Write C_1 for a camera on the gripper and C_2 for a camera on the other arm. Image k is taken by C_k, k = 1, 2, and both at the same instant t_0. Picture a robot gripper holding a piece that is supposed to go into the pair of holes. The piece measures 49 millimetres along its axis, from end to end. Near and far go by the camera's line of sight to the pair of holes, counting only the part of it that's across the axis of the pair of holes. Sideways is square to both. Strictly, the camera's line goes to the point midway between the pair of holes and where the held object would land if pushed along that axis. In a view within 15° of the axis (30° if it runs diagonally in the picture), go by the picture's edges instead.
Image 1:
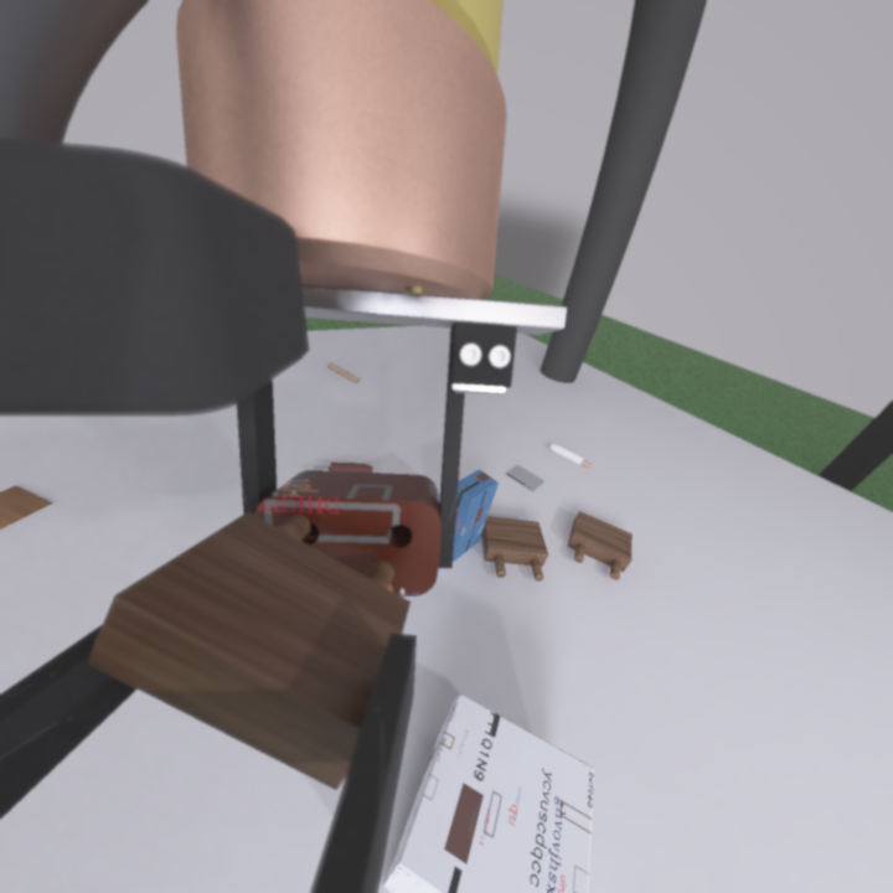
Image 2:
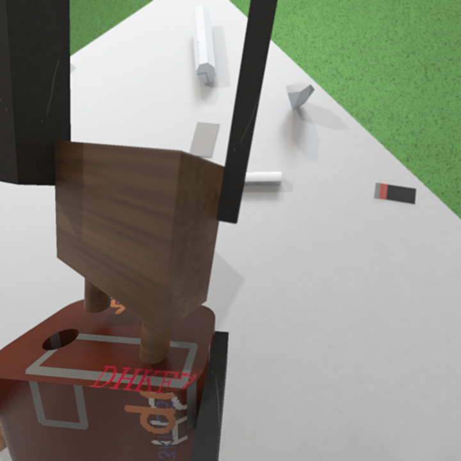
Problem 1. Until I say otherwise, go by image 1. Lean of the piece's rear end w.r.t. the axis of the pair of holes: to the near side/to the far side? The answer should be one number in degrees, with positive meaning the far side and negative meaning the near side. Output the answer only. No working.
+3

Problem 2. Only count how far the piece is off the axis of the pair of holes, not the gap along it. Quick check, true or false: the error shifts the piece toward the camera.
False

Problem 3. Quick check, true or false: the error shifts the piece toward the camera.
False

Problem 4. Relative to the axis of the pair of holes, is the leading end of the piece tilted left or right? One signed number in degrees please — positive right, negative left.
+6

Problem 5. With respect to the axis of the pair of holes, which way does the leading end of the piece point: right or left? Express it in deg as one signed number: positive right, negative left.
+6

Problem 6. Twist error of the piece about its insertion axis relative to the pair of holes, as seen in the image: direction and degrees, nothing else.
clockwise 26°

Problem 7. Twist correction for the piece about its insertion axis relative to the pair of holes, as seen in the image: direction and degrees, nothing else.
counterclockwise 26°

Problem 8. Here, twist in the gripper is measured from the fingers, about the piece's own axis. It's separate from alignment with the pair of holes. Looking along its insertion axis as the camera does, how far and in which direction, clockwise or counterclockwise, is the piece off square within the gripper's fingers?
It's 26° clockwise off square in the fingers.

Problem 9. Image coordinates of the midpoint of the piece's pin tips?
(341, 547)

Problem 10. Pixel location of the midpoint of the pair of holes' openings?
(353, 535)

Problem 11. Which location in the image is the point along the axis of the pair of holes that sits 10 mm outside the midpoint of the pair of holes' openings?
(346, 551)

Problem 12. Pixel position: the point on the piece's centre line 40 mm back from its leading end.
(263, 653)

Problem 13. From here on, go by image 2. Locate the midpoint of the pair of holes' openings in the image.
(108, 342)

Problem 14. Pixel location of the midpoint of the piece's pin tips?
(123, 327)

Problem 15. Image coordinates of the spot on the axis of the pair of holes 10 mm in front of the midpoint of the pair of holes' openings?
(104, 311)

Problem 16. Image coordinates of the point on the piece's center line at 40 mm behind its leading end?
(130, 191)

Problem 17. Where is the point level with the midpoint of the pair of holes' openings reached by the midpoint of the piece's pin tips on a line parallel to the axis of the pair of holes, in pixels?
(123, 336)

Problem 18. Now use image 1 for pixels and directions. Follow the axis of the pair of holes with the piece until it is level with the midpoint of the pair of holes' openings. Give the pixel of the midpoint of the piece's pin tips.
(343, 543)
